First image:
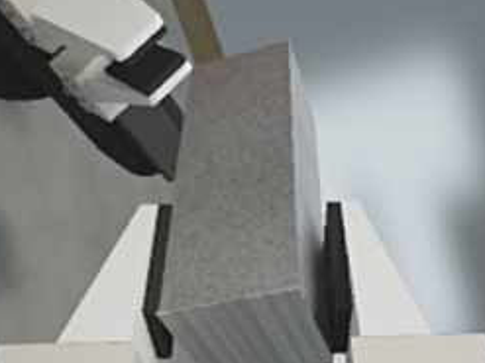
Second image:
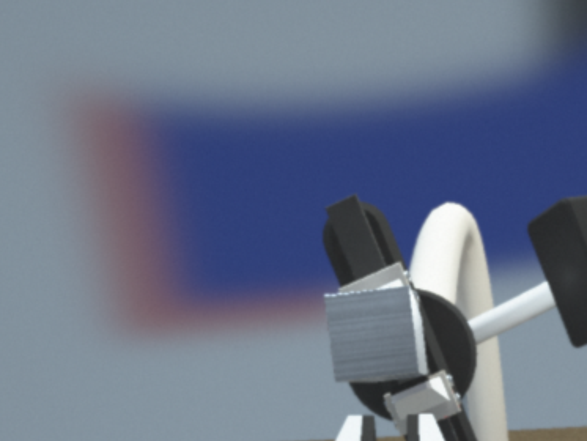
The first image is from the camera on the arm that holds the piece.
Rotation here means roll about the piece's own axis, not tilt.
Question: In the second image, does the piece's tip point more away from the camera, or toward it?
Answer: Toward
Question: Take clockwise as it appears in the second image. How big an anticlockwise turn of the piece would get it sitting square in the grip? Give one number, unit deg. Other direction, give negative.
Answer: 16
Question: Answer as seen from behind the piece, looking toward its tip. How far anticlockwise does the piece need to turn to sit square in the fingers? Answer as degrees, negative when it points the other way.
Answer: -16
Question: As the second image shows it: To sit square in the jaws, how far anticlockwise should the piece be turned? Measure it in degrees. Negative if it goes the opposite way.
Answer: 16
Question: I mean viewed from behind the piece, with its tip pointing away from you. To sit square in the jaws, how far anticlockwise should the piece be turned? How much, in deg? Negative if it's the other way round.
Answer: -16
